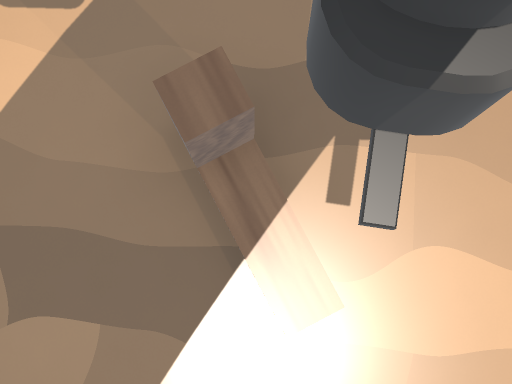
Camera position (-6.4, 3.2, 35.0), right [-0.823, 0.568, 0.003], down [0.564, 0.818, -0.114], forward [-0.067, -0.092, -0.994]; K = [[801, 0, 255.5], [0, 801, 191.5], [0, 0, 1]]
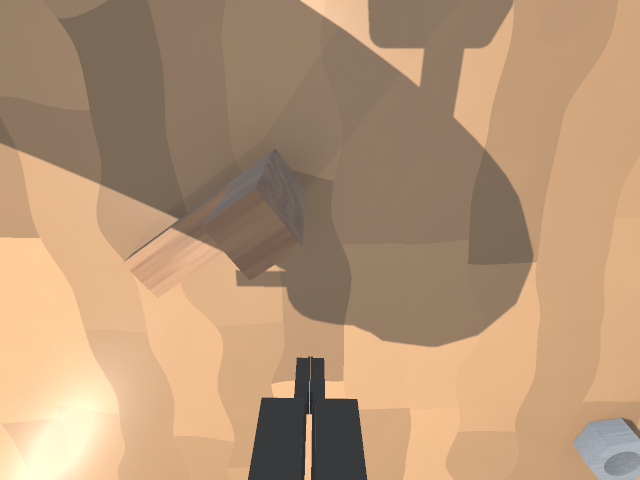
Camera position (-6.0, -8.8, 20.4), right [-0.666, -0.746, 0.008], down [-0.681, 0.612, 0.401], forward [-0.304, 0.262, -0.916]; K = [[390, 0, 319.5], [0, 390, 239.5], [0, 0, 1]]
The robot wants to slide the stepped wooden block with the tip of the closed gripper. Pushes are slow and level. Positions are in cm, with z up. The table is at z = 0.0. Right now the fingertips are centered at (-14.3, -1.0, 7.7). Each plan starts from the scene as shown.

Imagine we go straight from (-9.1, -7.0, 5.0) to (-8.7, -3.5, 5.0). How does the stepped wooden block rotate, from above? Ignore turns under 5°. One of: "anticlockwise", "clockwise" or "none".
none

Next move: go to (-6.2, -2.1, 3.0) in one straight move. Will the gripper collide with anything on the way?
Yes

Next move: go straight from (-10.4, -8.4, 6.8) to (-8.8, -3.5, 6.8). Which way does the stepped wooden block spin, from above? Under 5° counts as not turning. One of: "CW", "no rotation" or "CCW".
no rotation

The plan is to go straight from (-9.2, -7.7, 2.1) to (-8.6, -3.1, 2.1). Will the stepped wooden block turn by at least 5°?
No.
